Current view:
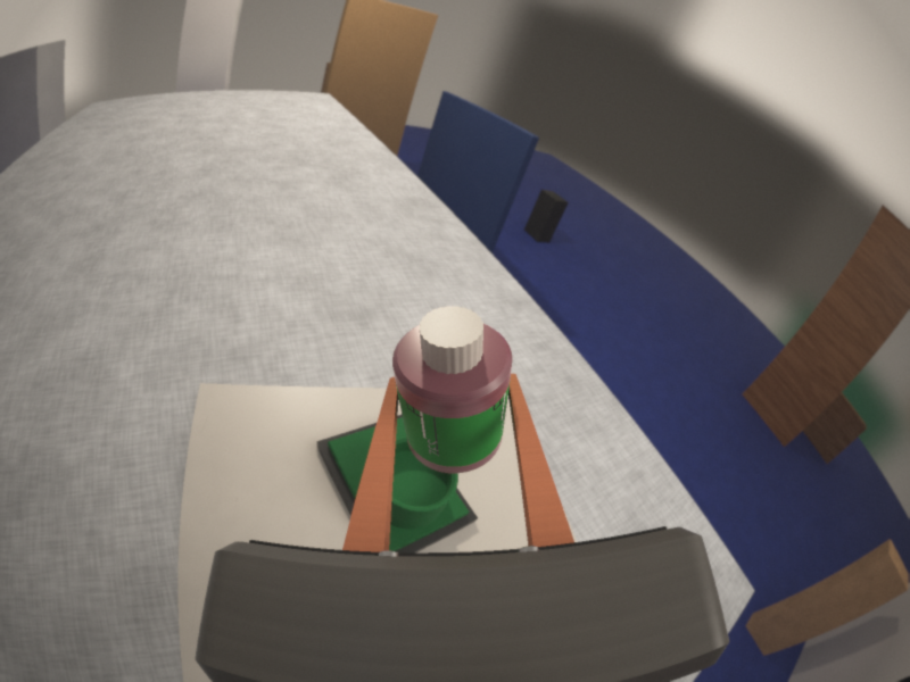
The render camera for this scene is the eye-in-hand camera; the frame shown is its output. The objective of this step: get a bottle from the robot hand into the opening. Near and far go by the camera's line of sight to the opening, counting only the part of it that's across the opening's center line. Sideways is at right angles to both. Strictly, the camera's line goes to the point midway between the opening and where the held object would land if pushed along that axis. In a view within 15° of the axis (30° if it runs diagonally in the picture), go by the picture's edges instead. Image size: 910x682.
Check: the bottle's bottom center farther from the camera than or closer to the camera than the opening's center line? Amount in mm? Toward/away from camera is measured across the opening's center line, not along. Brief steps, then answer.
Bottom at [454, 433], opening at [416, 471]
Gap along the axis ≈ 83.5 mm
Pushed straight in, it lands at [415, 504]
Its miss has a component of 30.3 px closer to the camera
Scale that way ≈ 1.35 px/mm
Offset = 30.3 / 1.35 = 22.4 mm
=> 22.4 mm closer

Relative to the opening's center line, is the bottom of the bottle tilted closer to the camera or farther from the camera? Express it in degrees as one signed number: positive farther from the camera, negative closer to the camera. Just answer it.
7

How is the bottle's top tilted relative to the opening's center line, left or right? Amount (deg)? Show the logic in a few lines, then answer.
Bottom at [454, 433]
50 mm back along its center line: [452, 355]
If it were straight, that would be at [494, 358]
The difference has a component of 39.3 px left
At about 2.79 px/mm, that's 39.3 / 2.79 = 14.1 mm
Its top leans asin(14.1 / 50) = 16° that way, so its bottom points right
=> 16 degrees left
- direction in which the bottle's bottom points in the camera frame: [0.02, 0.74, 0.68]
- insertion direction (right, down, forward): [-0.29, 0.71, 0.64]
